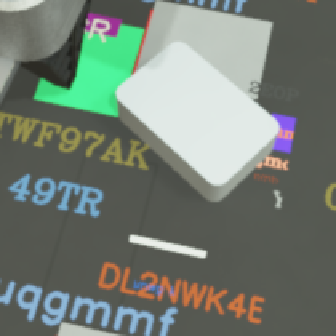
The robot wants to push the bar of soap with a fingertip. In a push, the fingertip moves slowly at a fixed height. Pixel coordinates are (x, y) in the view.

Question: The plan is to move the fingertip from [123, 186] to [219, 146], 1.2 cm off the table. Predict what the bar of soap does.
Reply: It slides, and turns counterclockwise by about 35° (seen from above).
